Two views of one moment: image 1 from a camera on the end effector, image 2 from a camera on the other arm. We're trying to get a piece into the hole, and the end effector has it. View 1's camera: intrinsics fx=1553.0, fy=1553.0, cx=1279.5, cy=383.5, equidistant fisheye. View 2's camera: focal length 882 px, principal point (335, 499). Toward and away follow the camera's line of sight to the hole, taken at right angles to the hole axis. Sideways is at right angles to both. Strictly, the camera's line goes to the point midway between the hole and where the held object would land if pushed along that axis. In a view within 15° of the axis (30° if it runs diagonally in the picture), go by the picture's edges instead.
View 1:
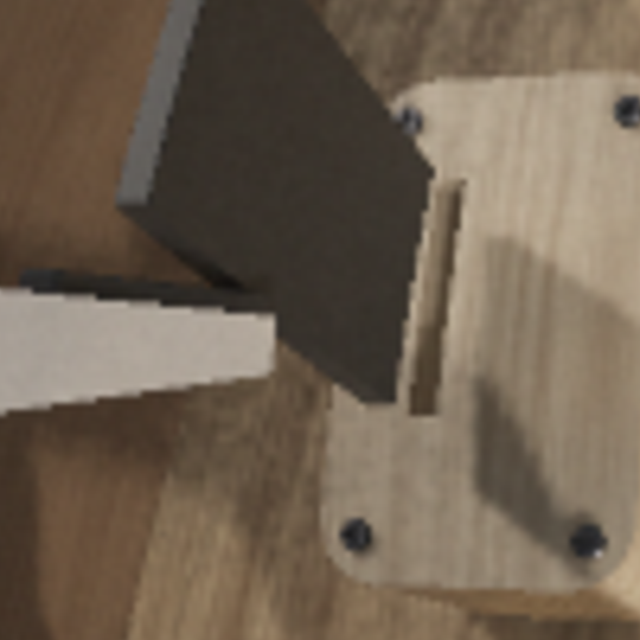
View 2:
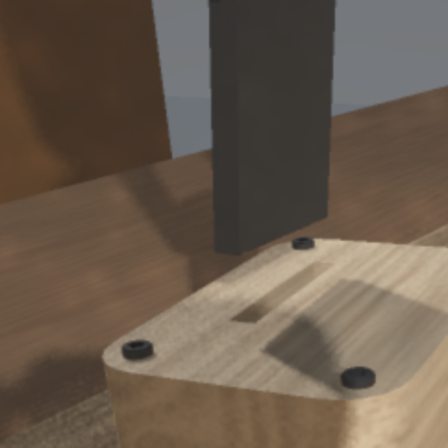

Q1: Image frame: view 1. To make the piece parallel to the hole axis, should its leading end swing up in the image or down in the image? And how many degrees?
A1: Up, 5°
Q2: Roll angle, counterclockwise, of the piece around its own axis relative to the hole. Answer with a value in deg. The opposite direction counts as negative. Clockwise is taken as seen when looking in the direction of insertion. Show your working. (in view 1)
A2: Across its leading end, its midline runs from (380, 407) to (422, 170)
Matched to the hole, that would run from (382, 407) to (421, 170)
So it's rolled about 1° clockwise
Final answer: -1
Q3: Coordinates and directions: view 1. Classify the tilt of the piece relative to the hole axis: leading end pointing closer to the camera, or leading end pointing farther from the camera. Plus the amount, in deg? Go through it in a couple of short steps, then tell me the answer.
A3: Leading end at (400, 285)
50 mm back along its center line: (198, 74)
If it were straight, that would be at (160, 111)
The difference has a component of 8.9 px closer to the camera
At about 7.97 px/mm, that's 8.9 / 7.97 = 1.1 mm
Its tail end leans asin(1.1 / 50) = 1° that way, so its leading end points farther from the camera
Final answer: Farther, 1°
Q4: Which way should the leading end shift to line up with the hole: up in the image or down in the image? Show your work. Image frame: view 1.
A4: Leading end at (400, 285), hole at (436, 295)
Gap along the axis ≈ 8.6 mm
Pushed straight in, it lands at (431, 307)
Its miss has a component of 12.4 px down in the image
Scale that way ≈ 8.46 px/mm
Offset = 12.4 / 8.46 = 1.5 mm
Final answer: Up
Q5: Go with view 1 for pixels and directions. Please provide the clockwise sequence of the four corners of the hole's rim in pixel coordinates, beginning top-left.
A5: (437, 181), (466, 179), (437, 415), (407, 415)
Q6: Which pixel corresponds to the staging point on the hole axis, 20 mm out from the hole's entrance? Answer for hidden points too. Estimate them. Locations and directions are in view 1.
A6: (359, 240)
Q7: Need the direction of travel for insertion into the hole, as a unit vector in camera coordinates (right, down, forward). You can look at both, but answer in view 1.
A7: [-0.08, 0.24, 0.97]
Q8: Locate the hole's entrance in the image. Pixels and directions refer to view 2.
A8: (286, 289)
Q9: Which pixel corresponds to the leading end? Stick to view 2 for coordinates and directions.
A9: (275, 233)
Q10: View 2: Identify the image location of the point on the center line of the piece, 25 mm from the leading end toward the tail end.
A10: (277, 37)
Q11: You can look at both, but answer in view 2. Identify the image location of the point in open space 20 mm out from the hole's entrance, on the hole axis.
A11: (276, 147)
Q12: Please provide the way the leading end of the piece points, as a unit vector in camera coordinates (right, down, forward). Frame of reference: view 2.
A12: [-0.04, 0.87, 0.49]
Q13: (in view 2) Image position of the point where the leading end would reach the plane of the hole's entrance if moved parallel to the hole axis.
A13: (280, 292)
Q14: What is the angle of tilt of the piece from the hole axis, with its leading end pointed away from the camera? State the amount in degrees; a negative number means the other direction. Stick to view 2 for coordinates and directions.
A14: -2
